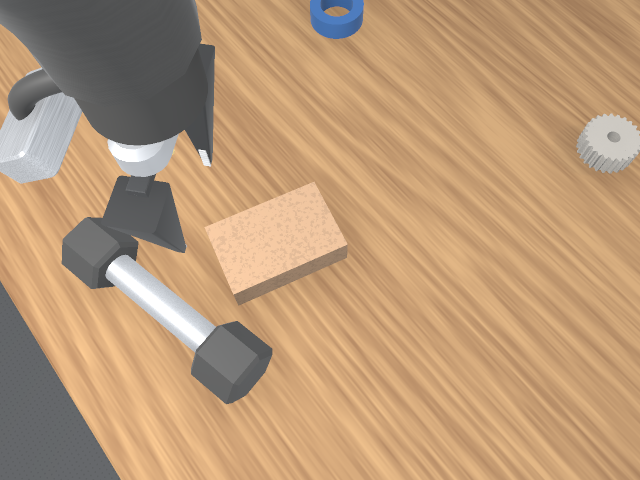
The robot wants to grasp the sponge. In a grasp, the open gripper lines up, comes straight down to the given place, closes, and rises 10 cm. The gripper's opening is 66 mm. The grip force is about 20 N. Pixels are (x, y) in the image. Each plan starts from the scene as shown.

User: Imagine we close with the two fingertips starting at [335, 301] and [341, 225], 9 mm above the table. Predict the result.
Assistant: It slips out as the fingers close.

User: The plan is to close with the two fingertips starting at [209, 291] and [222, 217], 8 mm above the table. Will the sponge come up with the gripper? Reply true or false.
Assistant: false
